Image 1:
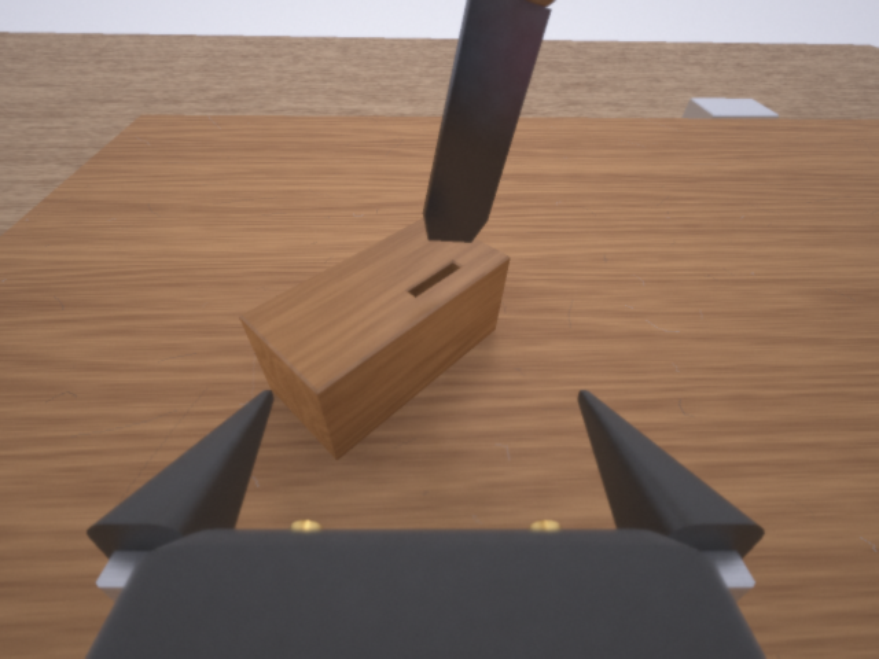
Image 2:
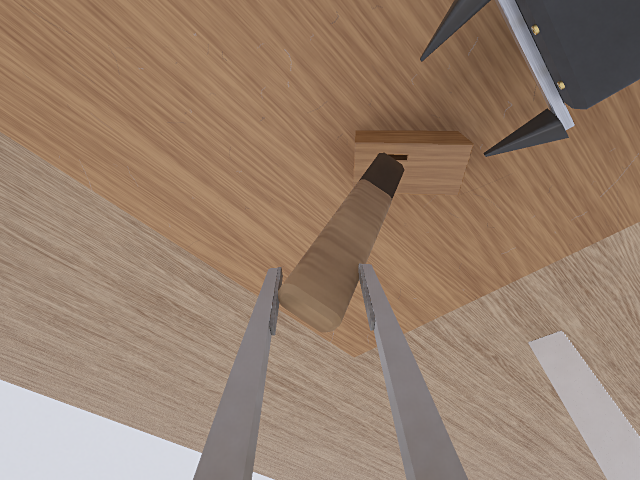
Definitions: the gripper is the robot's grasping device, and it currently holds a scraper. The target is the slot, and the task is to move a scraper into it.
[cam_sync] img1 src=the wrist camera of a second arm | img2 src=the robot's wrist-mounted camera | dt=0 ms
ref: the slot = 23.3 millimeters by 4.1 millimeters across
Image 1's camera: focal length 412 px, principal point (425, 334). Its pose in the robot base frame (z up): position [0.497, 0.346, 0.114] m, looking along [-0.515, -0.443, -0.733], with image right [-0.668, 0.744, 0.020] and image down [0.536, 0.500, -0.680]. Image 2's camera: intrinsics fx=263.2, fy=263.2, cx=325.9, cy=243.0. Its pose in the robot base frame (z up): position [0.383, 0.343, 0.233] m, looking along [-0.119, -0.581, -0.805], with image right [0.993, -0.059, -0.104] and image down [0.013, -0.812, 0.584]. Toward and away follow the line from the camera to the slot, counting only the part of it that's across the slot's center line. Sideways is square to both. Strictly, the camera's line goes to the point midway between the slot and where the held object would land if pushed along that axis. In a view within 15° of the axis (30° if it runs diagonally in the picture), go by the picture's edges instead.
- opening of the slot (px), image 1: (435, 277)
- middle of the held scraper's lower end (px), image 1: (449, 241)
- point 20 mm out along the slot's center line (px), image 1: (437, 228)
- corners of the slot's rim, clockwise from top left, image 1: (407, 290), (452, 260), (461, 265), (415, 296)
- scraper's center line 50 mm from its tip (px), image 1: (496, 57)
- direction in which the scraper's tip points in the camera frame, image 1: [-0.20, 0.80, 0.57]
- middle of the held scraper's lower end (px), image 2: (393, 159)
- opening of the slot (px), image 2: (392, 157)
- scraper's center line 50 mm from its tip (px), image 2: (377, 186)
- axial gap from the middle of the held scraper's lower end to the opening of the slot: 16.5 mm
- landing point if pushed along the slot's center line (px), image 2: (390, 152)
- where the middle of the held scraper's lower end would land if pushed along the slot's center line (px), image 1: (446, 280)
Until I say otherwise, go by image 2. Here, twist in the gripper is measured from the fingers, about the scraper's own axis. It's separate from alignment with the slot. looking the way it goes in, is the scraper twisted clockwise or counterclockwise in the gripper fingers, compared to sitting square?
clockwise
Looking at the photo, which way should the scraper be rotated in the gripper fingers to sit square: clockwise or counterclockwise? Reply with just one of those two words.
counterclockwise
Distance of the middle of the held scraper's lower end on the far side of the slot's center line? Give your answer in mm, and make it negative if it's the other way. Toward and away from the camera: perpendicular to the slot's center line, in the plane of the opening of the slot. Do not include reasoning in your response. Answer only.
-4.5
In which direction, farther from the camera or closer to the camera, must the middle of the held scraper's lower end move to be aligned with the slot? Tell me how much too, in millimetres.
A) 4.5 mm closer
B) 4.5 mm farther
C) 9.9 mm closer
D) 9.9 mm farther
B
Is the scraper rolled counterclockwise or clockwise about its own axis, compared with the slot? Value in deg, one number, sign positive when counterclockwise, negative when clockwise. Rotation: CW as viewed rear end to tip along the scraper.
-28
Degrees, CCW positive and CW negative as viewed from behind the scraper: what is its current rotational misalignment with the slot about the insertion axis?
-28°
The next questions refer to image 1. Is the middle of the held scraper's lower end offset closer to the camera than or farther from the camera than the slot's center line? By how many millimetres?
closer, 1.4 mm
